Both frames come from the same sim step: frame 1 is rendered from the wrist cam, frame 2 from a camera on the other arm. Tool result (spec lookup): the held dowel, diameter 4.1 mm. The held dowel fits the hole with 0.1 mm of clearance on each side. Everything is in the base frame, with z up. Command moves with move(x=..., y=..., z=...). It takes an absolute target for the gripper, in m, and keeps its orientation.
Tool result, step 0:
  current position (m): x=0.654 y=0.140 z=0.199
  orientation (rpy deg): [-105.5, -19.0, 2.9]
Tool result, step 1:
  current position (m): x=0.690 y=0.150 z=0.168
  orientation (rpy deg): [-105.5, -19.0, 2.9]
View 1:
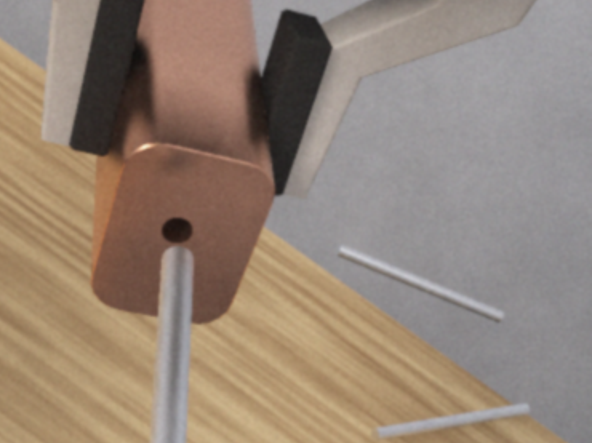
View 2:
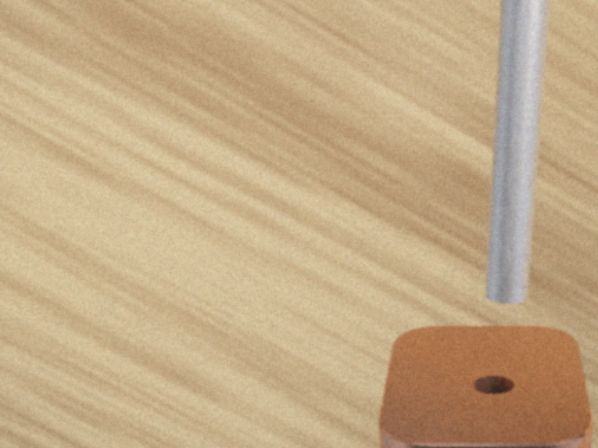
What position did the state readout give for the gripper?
x=0.690 y=0.150 z=0.168
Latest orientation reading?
[-105.5, -19.0, 2.9]
